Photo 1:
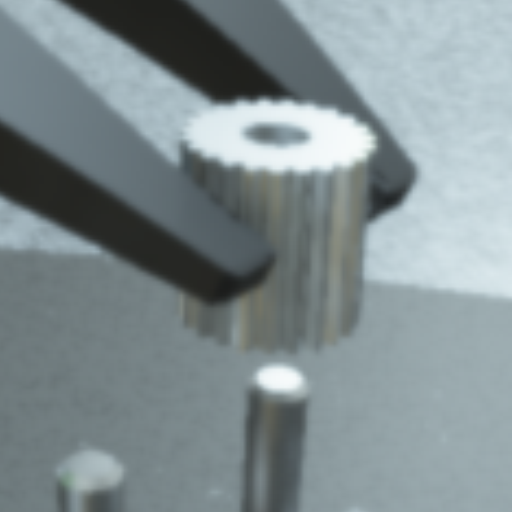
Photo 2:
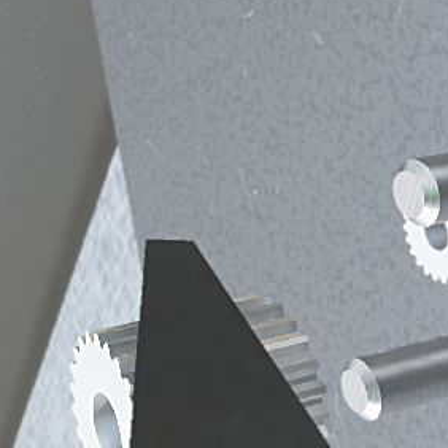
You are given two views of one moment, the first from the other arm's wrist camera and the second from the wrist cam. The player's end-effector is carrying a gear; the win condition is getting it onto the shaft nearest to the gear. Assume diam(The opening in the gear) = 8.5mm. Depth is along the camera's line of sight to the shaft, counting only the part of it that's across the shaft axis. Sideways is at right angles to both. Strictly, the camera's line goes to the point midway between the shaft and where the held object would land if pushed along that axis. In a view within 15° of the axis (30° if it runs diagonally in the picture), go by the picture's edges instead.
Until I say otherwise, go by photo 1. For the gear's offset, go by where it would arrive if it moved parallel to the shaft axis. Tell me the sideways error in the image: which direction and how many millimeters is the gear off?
Left, 1.7 mm
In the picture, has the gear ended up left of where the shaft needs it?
Yes
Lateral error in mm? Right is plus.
-1.7 mm
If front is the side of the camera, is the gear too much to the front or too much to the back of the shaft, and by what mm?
Too much to the front, 3.5 mm.
